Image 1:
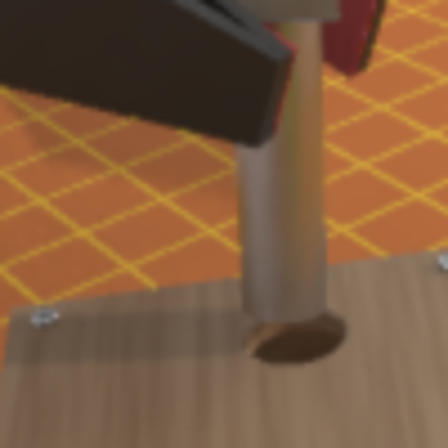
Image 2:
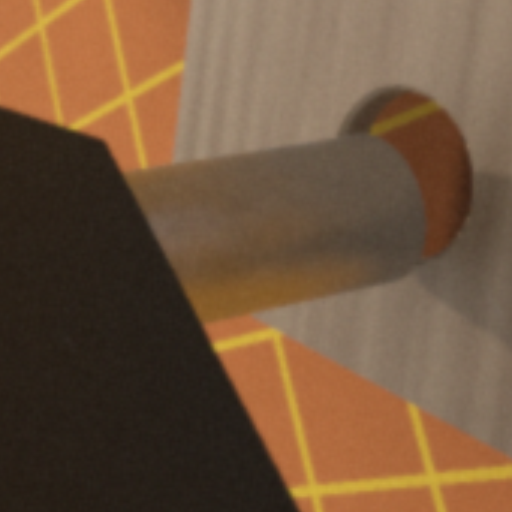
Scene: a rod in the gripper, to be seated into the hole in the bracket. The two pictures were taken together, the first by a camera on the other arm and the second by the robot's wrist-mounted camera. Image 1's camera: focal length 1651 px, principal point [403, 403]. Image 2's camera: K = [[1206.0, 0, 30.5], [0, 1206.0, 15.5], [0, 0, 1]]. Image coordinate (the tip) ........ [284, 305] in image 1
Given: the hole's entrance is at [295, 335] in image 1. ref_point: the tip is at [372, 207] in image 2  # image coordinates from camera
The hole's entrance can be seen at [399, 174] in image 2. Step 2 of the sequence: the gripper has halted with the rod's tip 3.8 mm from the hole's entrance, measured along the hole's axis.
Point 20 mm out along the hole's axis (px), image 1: [276, 211]
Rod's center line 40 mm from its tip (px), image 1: [275, 25]
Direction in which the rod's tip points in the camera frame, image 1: [0.00, 0.88, 0.47]
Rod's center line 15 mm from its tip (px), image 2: [218, 237]
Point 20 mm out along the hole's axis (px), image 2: [216, 187]
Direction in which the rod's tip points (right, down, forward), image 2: [0.91, -0.08, 0.42]
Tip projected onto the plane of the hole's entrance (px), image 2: [404, 205]
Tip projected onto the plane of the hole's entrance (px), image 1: [288, 327]
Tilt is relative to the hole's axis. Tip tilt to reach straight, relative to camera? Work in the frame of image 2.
8° away from the camera.
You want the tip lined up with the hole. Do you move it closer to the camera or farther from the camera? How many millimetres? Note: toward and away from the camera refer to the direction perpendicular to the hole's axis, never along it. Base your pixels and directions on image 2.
Farther, 0.1 mm
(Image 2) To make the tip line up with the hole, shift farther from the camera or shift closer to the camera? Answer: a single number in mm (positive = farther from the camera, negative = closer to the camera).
0.1
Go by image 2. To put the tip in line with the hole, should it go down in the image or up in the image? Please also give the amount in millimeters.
Up, 2.5 mm
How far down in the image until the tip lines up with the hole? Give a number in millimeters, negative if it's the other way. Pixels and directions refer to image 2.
-2.5
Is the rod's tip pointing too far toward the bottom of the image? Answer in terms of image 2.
No
